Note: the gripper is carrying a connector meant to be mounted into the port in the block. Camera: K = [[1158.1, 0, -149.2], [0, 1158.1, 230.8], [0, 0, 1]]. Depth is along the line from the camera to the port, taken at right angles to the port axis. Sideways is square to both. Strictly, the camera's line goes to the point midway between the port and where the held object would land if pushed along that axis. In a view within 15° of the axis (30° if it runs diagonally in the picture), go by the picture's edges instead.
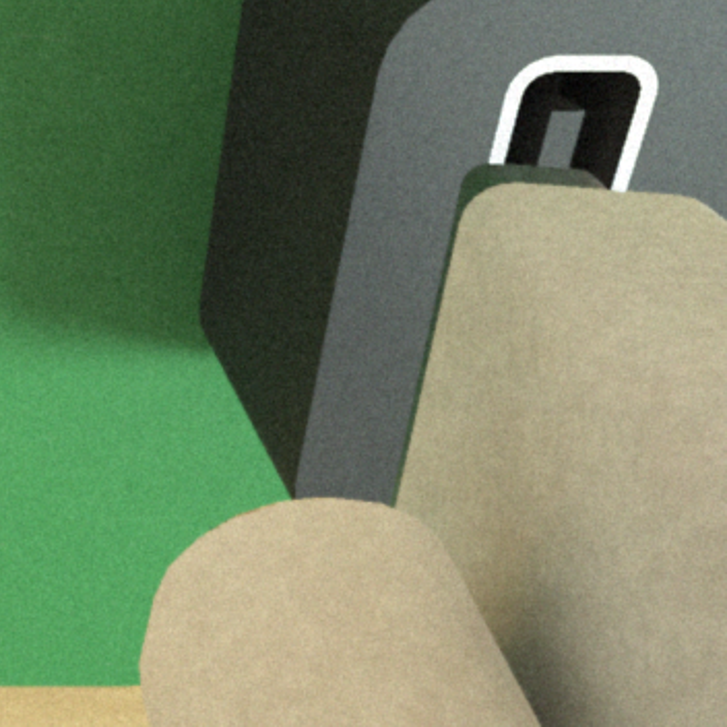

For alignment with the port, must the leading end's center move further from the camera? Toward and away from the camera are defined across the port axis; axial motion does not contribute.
yes

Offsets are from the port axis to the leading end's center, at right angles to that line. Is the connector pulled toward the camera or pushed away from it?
pulled

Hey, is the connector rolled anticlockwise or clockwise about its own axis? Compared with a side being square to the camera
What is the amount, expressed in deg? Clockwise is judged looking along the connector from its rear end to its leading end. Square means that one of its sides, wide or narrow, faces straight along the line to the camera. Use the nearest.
clockwise, 35°

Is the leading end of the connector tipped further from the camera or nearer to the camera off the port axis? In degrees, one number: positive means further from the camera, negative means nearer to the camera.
12

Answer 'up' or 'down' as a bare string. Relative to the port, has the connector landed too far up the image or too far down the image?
down

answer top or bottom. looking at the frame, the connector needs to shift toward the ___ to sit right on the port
top

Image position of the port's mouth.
(532, 263)

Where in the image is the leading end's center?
(481, 375)

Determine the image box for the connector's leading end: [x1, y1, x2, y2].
[379, 159, 602, 565]

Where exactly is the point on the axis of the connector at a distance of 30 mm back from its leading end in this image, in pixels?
(665, 705)

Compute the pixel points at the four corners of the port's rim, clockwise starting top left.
(526, 70), (648, 69), (537, 429), (433, 429)

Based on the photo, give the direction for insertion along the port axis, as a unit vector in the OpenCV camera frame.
[0.00, -0.44, 0.90]

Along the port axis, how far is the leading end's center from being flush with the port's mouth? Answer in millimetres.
12.1 mm

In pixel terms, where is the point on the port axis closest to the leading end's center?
(628, 348)
